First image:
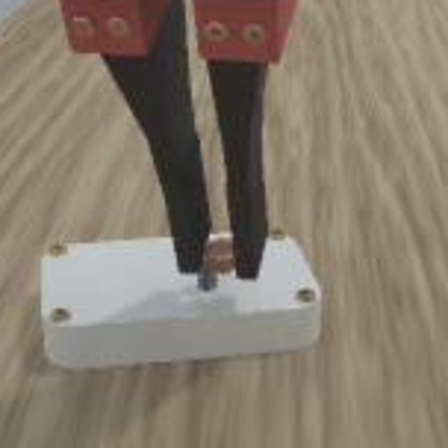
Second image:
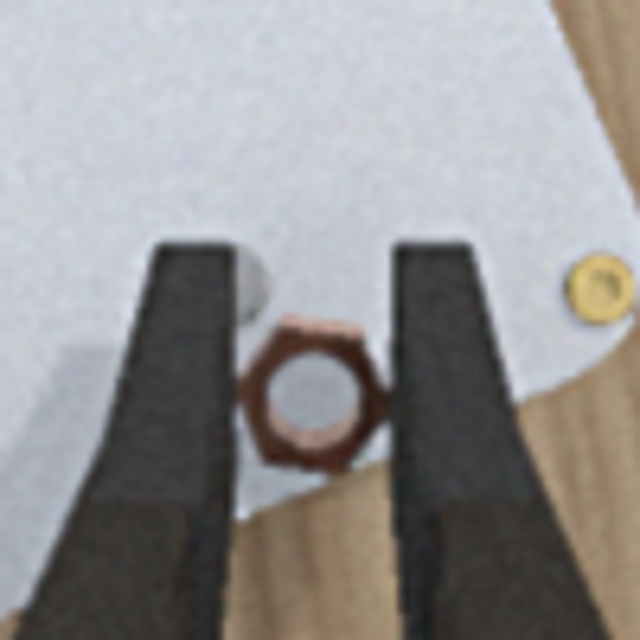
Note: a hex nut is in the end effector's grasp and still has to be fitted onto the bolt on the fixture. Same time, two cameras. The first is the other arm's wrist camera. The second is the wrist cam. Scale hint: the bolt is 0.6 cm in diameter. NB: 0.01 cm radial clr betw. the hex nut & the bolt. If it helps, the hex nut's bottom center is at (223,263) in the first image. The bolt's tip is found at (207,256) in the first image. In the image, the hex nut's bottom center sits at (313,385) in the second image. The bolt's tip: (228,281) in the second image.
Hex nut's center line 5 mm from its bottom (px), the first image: (222,248)
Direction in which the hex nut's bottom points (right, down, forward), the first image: [-0.05, 0.74, 0.67]
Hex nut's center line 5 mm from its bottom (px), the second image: (313,401)
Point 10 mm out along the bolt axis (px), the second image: (221,272)
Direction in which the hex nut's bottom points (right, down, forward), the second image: [-0.03, 0.02, 1.00]
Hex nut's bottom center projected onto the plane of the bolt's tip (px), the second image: (313,385)
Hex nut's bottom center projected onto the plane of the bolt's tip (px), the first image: (223,269)

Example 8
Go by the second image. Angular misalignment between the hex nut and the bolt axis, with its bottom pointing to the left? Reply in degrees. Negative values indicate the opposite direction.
0

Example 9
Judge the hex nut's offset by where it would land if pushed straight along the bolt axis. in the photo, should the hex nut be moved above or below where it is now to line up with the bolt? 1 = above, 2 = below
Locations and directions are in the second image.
1

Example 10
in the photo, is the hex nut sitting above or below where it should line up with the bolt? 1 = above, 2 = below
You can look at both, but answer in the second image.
2

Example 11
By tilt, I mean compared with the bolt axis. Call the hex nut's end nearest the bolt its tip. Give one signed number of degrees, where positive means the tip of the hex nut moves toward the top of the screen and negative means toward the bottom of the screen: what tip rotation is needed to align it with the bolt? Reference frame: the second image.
-12

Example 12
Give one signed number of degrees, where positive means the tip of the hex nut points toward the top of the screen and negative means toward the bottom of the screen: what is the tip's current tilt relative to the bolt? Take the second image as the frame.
12

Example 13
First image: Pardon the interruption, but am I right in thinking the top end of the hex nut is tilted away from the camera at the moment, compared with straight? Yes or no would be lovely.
No

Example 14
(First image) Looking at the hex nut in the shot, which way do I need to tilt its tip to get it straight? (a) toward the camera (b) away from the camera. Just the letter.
a
